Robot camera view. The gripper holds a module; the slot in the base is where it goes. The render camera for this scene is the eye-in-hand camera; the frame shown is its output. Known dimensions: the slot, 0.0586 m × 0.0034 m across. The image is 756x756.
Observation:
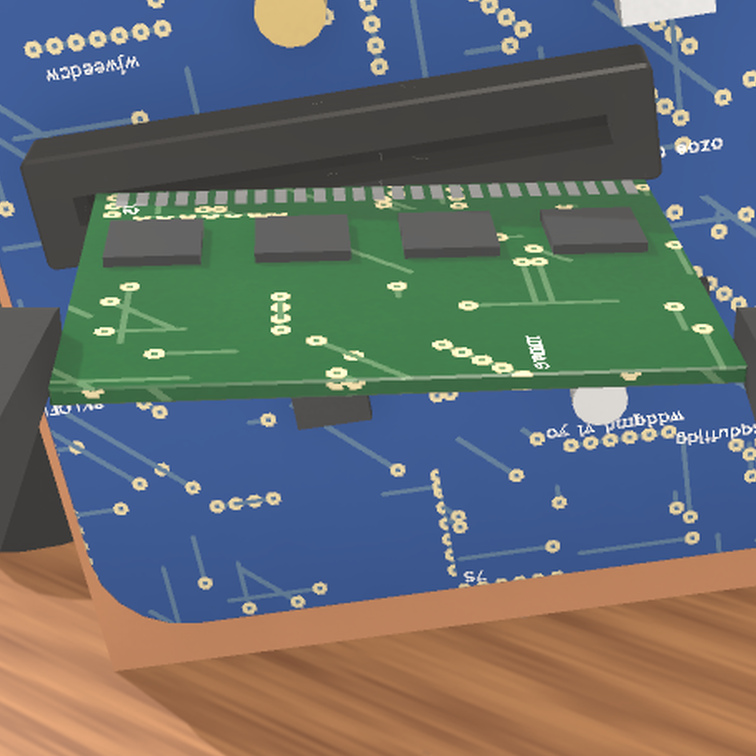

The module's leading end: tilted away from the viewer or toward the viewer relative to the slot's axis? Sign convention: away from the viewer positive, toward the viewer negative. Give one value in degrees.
+1
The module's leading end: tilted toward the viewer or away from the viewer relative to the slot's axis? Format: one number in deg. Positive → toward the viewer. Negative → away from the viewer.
-1
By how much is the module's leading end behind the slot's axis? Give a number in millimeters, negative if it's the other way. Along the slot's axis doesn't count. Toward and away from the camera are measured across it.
-0.6
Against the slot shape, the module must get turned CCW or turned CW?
CCW
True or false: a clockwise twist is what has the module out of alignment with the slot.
True
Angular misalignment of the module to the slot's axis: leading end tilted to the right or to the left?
left
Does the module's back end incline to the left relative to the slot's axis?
no
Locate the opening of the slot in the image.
(341, 171)
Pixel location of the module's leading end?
(373, 193)
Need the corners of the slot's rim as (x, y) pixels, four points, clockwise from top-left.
(72, 197), (610, 113), (614, 143), (80, 226)
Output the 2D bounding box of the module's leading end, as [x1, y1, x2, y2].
[104, 179, 636, 207]
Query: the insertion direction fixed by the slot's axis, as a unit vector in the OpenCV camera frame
[0.00, -0.47, 0.88]
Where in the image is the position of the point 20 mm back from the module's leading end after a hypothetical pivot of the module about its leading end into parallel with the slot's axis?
(370, 273)
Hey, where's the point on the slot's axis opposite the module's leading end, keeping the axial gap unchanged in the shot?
(339, 196)
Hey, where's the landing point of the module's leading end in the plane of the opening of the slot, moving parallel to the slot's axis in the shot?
(374, 168)
